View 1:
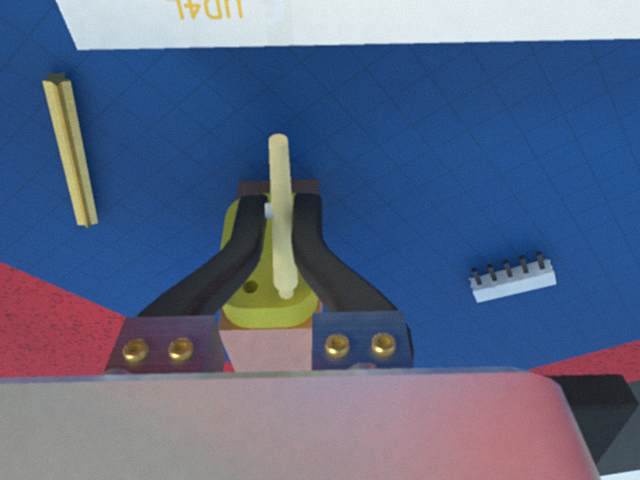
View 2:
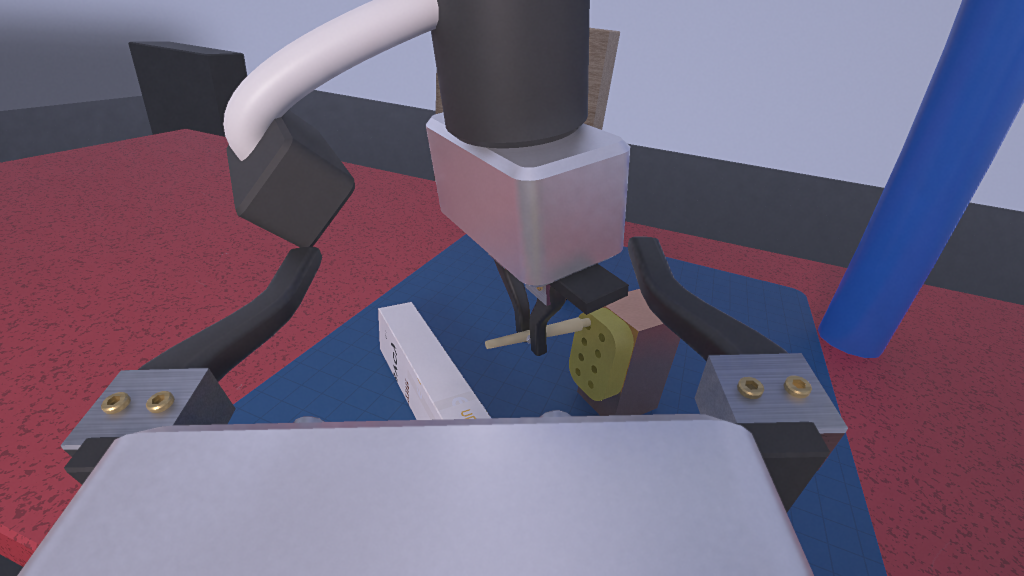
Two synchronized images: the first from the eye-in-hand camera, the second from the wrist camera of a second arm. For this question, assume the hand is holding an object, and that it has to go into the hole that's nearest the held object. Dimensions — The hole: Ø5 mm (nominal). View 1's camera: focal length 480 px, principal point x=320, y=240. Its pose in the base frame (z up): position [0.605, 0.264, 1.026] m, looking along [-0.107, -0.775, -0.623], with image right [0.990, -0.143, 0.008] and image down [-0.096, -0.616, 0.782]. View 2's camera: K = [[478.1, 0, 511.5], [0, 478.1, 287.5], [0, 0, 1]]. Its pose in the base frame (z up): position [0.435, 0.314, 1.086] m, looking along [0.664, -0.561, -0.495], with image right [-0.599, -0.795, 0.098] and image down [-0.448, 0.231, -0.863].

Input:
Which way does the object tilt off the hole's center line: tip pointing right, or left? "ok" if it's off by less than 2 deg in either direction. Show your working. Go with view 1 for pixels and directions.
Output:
Tip at x=286, y=292
50 mm back along its center line: x=280, y=179
If it were straight, that would be at x=267, y=180
The difference has a component of 13.0 px right
At about 4.22 px/mm, that's 13.0 / 4.22 = 3.1 mm
Its back end leans asin(3.1 / 50) = 4° that way, so its tip points left
Final answer: Left

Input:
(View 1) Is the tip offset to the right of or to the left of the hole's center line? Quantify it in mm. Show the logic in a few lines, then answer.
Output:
Tip at x=286, y=292, hole at x=287, y=285
Gap along the axis ≈ 0.3 mm
Pushed straight in, it lands at x=286, y=293
Its miss has a component of 2.2 px left
Scale that way ≈ 3.12 px/mm
Offset = 2.2 / 3.12 = 0.7 mm
Final answer: 0.7 mm left

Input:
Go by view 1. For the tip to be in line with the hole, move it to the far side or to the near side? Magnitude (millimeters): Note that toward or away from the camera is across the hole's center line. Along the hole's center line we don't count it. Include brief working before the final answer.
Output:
View 1: tip at x=286, y=292, hole at x=287, y=285
View 2: tip at x=588, y=321, hole at x=587, y=325
Let g be the gap along the axis, d the offset away from view 1's camera, and s the offset to the right in view 1
s ≈ -0.7 mm
In view 1 it looks -2.1 mm out along the axis: 0.55 g + 0.83 d = -2.1
In view 2 it looks -1.0 mm out along the axis: 0.8 g + 0.32 d + 0.51 s = -1.0
Solving: g = 0.3 mm, d = -2.7 mm
Final answer: 2.7 mm to the far side
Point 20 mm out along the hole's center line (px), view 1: x=281, y=248
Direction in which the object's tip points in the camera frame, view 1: [-0.03, 0.62, 0.78]
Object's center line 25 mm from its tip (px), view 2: x=550, y=330
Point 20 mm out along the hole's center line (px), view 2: x=558, y=334
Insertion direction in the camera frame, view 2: [0.85, -0.18, 0.49]
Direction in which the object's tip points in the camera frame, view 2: [0.88, -0.15, 0.44]
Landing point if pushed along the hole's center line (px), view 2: x=588, y=321
